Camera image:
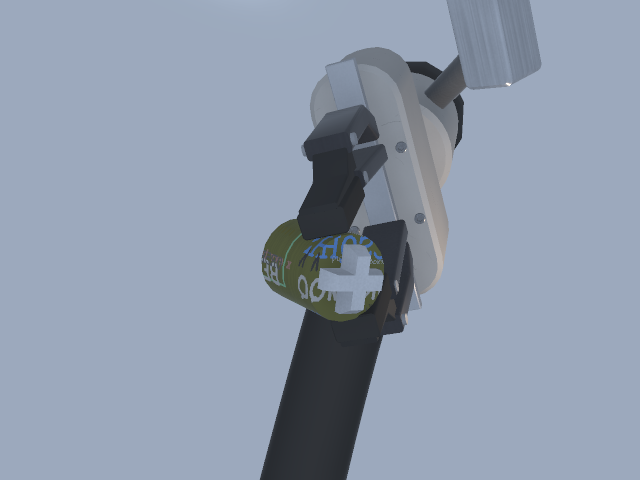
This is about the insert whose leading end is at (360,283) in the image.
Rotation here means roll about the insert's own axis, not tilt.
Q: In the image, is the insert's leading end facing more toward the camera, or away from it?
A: toward
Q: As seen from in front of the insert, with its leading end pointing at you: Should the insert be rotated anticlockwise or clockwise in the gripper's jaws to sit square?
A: anticlockwise
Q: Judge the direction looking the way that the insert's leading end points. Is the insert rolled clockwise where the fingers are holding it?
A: no
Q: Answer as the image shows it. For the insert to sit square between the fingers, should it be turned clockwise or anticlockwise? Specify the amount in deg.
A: 26 degrees anticlockwise
